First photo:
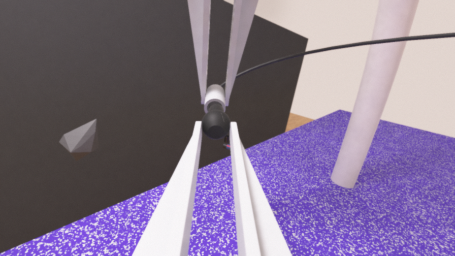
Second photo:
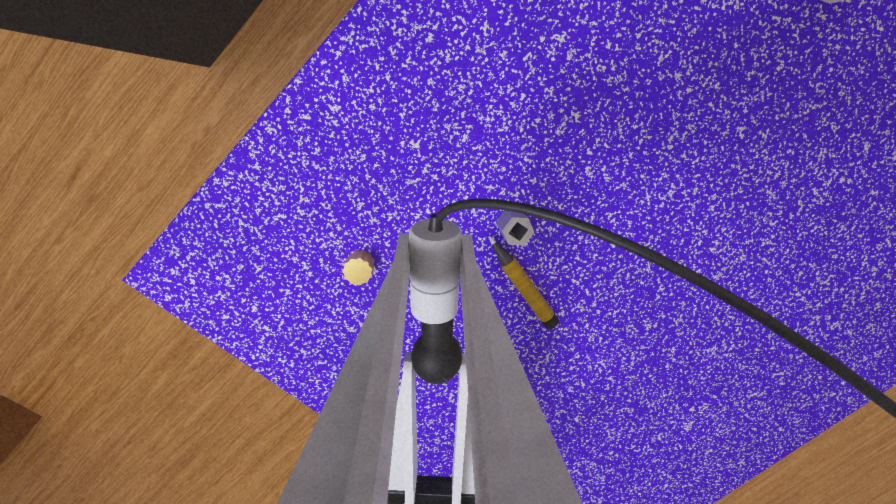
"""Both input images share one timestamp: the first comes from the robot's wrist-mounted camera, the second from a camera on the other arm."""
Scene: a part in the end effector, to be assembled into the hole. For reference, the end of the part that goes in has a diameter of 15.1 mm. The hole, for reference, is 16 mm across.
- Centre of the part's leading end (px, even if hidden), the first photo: [216, 110]
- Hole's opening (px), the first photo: [214, 108]
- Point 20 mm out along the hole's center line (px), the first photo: [214, 117]
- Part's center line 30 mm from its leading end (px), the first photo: [216, 126]
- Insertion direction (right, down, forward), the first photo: [-0.04, -0.53, 0.85]
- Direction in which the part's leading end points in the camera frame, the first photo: [-0.04, -0.53, 0.85]
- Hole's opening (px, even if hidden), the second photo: [434, 308]
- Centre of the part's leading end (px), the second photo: [437, 314]
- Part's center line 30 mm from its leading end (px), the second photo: [436, 360]
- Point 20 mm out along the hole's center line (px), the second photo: [433, 340]
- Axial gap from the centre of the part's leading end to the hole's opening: 4.1 mm
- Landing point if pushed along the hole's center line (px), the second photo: [437, 307]
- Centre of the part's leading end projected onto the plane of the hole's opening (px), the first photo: [216, 108]
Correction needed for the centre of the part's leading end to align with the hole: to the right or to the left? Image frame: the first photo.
Left
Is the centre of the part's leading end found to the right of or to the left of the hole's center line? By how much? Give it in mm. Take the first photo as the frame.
Right, 1.7 mm
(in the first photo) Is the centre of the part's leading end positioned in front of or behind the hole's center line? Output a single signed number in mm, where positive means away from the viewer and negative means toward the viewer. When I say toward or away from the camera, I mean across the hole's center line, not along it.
0.2
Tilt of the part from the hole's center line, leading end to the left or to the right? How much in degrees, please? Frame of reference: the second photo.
0°
